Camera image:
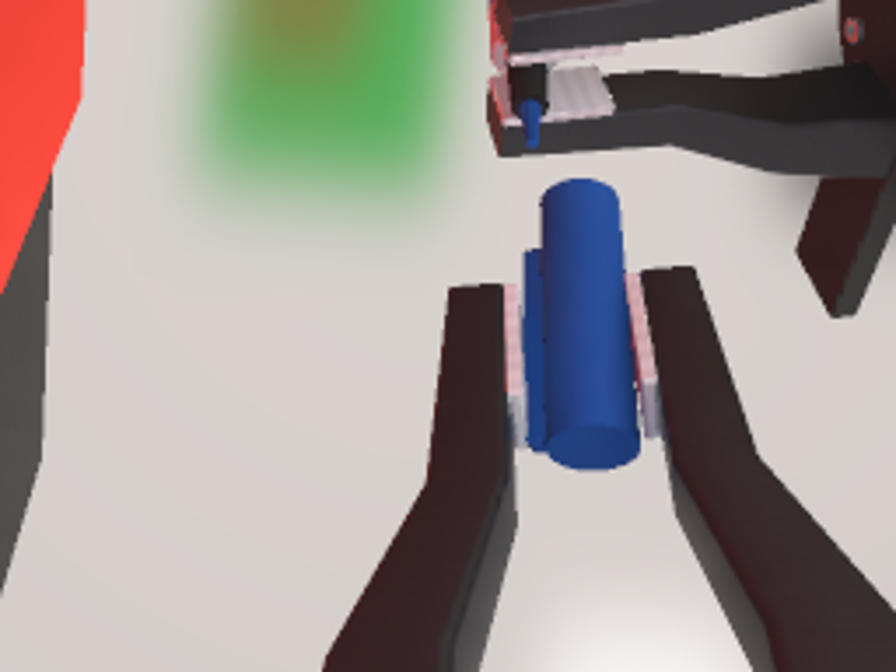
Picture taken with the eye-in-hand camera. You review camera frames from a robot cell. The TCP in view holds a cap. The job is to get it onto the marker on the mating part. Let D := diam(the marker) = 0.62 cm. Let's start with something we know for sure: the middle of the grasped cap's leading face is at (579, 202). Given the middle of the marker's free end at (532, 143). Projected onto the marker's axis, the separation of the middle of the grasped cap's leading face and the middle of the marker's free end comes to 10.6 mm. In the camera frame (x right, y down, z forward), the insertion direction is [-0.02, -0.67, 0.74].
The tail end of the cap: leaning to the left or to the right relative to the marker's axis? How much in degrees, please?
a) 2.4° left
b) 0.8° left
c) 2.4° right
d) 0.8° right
a
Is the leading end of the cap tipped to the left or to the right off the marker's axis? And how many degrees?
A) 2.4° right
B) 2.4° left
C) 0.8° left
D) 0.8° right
A
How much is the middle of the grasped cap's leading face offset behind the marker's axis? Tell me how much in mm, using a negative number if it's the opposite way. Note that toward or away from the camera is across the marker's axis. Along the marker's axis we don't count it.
1.0
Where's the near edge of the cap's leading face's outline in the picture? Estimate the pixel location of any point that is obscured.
(577, 176)
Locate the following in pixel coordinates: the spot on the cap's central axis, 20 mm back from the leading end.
(586, 329)
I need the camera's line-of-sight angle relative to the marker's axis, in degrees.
47.0
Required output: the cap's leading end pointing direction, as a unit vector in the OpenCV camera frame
[0.02, -0.70, 0.72]
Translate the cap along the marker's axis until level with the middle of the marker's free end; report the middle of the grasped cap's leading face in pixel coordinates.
(573, 145)
